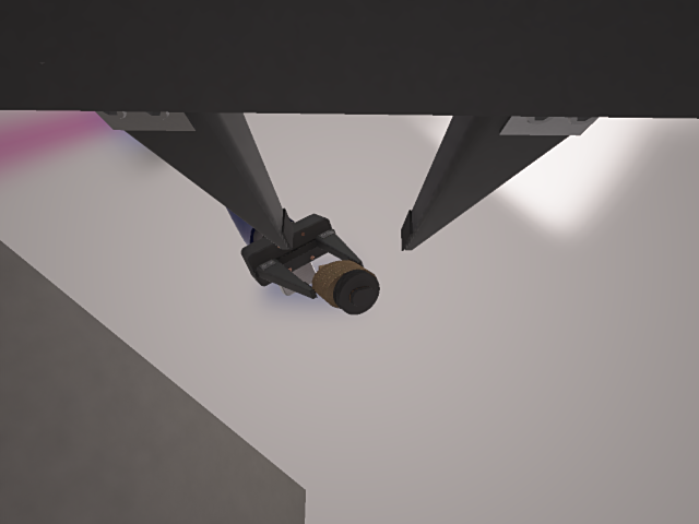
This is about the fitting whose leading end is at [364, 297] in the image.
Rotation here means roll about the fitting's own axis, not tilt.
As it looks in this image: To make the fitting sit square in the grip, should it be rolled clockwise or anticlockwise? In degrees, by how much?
anticlockwise, 18 deg
